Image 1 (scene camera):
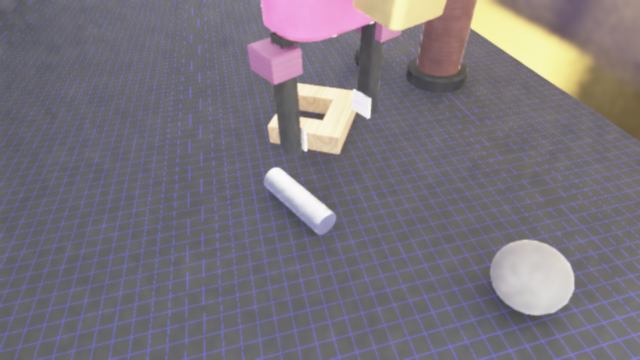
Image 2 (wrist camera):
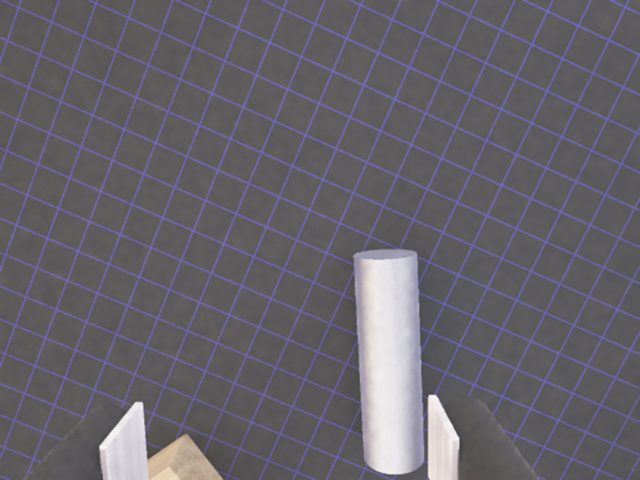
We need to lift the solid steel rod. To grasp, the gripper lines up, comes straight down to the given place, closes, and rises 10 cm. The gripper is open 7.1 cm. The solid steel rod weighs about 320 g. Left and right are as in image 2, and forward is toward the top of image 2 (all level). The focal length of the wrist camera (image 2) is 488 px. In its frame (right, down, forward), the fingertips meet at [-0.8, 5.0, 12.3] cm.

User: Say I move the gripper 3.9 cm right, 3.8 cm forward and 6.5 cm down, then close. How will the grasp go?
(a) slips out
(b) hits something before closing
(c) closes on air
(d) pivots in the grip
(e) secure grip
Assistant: a
